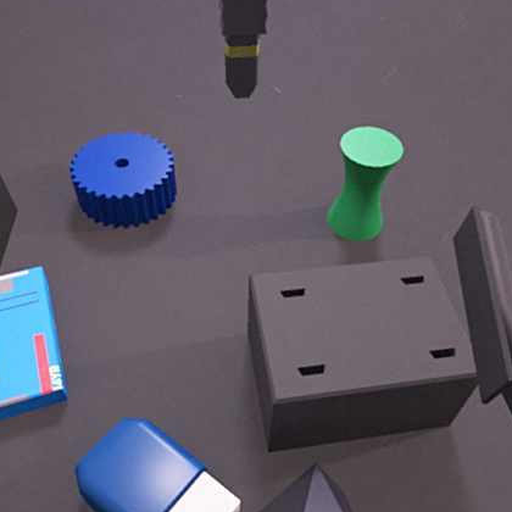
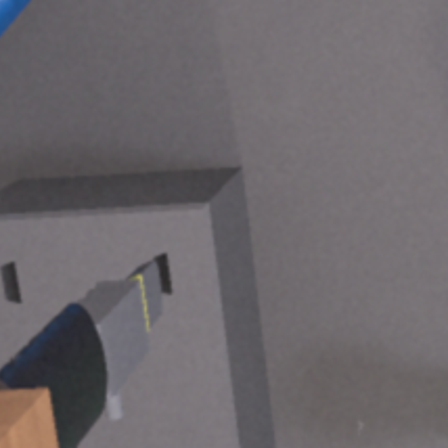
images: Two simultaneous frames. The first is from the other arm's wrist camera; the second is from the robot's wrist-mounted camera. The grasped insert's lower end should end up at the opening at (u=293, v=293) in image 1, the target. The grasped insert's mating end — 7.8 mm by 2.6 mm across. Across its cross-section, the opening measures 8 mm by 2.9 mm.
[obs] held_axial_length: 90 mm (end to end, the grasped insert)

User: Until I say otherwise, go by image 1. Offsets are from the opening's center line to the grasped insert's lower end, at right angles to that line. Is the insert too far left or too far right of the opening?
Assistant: left
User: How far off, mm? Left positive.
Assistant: 17 mm
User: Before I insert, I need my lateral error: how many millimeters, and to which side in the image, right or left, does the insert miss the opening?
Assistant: 17 mm, left
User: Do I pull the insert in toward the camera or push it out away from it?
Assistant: Pull it in toward the camera, 12 mm.
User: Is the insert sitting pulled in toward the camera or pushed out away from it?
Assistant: Pushed out away from the camera, 12 mm.
